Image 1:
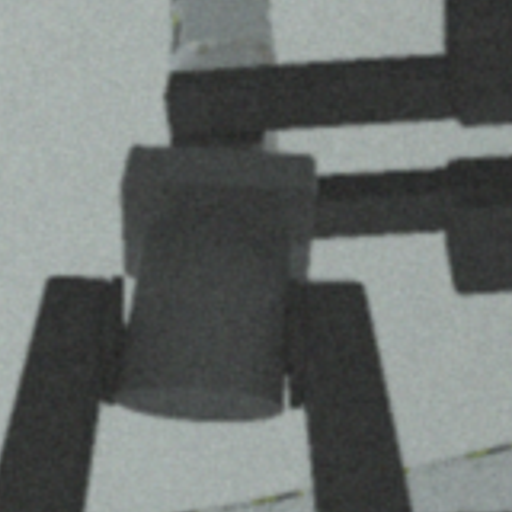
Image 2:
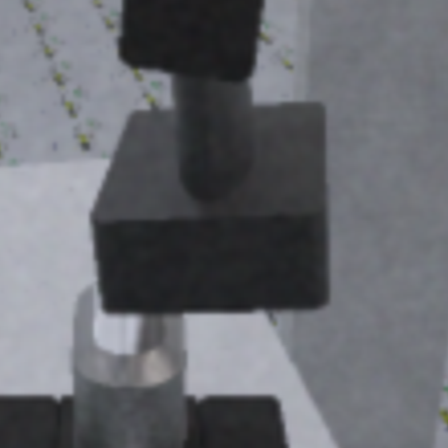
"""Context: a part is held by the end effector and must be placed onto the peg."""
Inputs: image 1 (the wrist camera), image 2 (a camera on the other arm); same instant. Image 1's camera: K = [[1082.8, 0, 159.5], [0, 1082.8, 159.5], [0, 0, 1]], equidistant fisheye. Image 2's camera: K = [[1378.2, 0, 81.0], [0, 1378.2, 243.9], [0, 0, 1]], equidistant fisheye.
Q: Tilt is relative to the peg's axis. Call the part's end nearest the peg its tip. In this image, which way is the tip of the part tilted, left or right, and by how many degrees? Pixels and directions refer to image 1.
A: Right, 5 degrees
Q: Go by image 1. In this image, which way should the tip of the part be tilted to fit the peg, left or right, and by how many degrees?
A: Left, 5 degrees
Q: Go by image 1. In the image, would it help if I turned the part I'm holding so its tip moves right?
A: No
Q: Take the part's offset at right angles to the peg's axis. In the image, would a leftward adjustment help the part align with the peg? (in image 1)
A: No
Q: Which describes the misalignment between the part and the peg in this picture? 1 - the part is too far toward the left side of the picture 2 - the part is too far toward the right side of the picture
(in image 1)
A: 1
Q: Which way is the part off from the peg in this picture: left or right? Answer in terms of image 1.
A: left
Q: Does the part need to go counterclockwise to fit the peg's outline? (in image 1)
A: Yes
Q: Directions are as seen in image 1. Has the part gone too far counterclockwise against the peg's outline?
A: No
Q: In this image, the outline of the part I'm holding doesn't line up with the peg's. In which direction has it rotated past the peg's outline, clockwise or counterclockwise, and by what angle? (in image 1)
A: Clockwise, 7°.
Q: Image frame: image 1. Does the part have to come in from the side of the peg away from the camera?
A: No
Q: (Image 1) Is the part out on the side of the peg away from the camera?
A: No
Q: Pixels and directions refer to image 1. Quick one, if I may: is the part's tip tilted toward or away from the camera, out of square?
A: Toward
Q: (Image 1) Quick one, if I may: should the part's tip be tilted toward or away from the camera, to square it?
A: Away
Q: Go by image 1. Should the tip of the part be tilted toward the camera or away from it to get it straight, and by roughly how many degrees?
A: Away from the camera, 6°
